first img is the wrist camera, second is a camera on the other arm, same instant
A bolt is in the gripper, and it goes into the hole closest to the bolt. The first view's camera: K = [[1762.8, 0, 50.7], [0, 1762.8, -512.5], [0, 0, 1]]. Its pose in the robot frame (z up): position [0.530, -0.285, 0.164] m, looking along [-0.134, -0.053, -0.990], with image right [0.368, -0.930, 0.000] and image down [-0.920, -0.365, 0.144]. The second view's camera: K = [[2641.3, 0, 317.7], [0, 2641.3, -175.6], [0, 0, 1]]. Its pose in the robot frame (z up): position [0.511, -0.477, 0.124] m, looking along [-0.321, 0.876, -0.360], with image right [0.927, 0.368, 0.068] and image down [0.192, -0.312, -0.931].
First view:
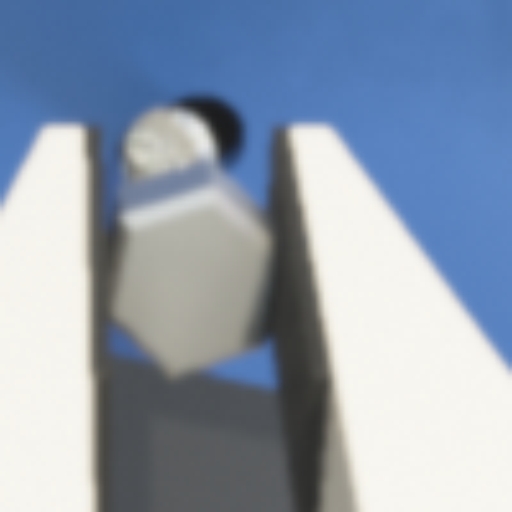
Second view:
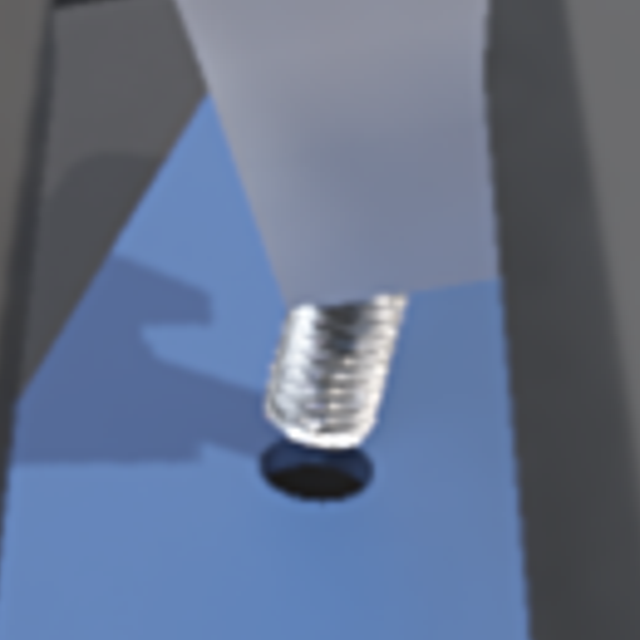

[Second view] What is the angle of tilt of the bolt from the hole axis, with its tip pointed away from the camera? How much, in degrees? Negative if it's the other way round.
0

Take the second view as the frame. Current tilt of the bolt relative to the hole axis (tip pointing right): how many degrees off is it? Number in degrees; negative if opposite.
-9

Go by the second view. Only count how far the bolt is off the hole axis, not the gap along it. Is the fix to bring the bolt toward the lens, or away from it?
Toward the lens, 3 mm.

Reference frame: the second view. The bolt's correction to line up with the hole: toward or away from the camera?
Toward

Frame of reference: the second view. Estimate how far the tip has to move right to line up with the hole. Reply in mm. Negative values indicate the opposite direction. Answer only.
0
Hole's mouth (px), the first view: (200, 137)
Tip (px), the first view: (166, 151)
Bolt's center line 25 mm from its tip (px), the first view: (191, 271)
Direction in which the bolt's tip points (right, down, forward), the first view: [-0.01, 0.02, 1.00]
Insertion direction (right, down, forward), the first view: [0.00, -0.14, 0.99]
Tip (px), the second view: (316, 415)
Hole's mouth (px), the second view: (316, 467)
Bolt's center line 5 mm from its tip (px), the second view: (332, 357)
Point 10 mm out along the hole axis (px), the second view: (326, 346)
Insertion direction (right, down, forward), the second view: [-0.07, 0.93, 0.36]
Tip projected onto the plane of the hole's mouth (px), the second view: (314, 441)
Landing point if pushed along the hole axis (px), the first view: (165, 139)
